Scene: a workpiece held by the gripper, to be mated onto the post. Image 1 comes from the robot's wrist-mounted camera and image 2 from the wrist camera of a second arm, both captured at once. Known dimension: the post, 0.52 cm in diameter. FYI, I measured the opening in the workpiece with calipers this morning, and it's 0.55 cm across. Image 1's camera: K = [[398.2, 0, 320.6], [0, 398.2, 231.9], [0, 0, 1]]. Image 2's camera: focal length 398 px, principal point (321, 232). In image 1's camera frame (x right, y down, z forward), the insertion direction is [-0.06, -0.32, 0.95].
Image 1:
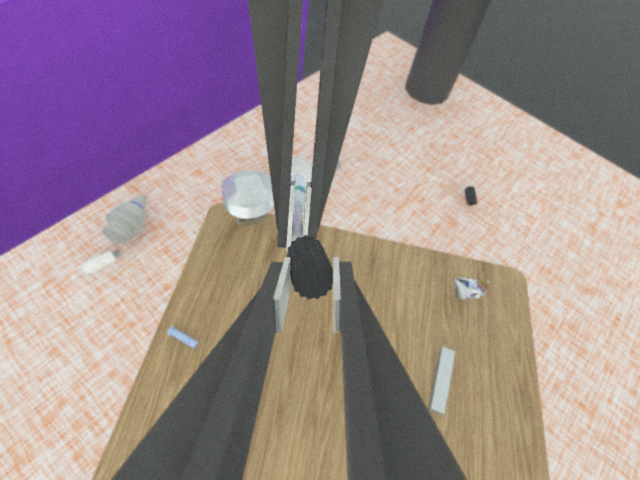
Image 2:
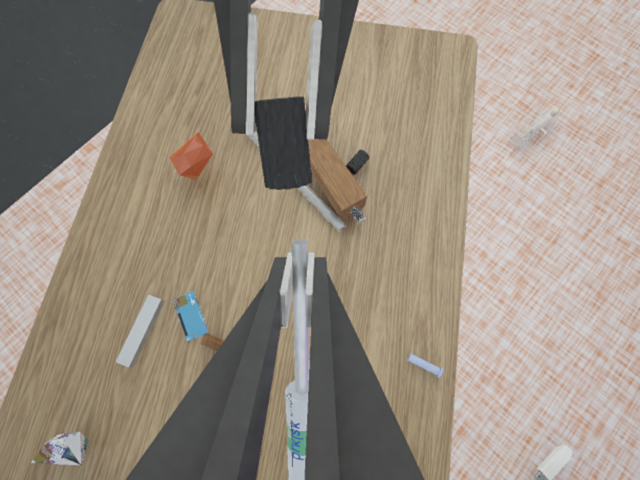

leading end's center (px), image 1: (305, 253)
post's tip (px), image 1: (297, 240)
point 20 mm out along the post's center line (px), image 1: (297, 258)
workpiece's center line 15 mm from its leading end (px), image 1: (310, 269)
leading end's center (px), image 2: (288, 183)
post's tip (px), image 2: (299, 241)
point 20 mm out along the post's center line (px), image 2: (298, 178)
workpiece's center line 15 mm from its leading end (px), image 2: (282, 130)
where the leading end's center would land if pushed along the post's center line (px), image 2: (290, 244)
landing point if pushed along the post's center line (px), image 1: (304, 236)
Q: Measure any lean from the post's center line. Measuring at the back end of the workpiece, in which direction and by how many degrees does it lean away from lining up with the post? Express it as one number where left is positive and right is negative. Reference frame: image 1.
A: -5°
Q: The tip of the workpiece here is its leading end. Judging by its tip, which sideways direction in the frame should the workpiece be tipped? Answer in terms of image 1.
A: Right
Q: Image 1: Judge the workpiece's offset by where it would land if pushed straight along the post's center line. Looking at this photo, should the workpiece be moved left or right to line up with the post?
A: It should be moved left.
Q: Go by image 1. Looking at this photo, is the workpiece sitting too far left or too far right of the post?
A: It's sitting too far right.
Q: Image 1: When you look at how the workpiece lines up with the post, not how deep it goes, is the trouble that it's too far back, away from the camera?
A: No
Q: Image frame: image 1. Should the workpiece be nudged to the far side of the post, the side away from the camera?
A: Yes
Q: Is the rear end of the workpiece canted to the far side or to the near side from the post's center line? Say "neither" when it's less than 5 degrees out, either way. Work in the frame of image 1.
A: neither
